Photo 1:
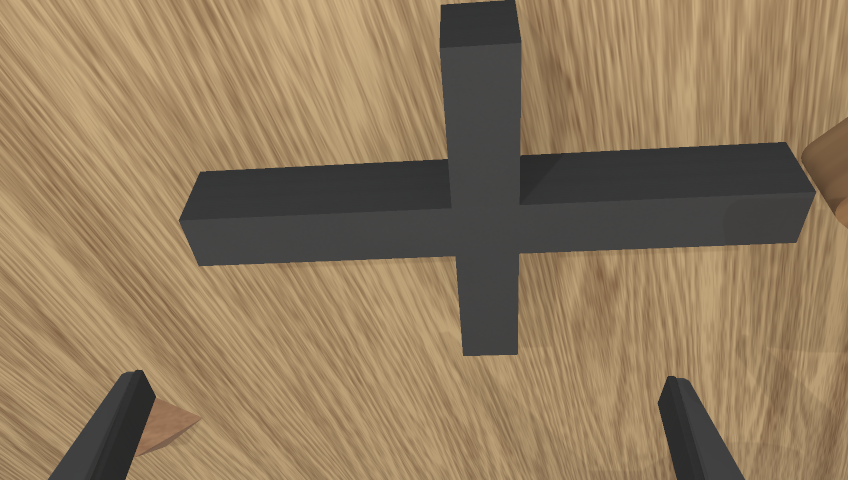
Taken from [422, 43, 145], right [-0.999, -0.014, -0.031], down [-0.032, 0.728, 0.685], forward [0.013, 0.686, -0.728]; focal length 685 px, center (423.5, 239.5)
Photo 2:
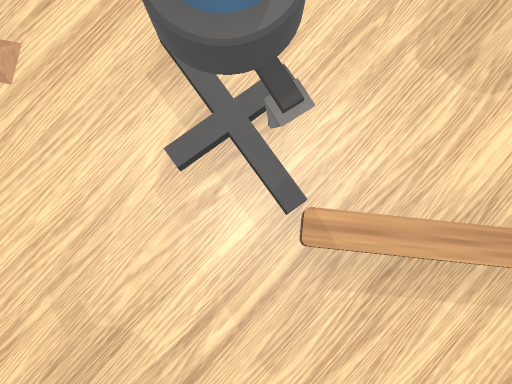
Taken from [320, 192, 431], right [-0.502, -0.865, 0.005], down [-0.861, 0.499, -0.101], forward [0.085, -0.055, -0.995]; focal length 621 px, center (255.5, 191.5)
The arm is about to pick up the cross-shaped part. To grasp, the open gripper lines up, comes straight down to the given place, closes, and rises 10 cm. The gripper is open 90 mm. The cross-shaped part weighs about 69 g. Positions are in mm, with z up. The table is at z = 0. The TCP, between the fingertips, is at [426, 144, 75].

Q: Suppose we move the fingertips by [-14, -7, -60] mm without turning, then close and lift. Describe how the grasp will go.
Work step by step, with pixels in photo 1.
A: Open fingertips: [282, 154] and [670, 154]
Their height above the table: 15 mm
Way in: clear.
The fingers overlap it by 5 mm from their tips.
Width at the pads: 16 mm
Once gripped, the pads press on it head-on.
Weight: about 69 g
Center of mass: [484, 205], 21 mm horizontally from the middle of where it's gripped
The pads can hold that.
Answer: It's held firmly, and lifts cleanly.

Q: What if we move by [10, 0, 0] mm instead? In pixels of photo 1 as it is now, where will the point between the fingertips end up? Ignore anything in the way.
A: [344, 383]

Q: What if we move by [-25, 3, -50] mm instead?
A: [522, 216]
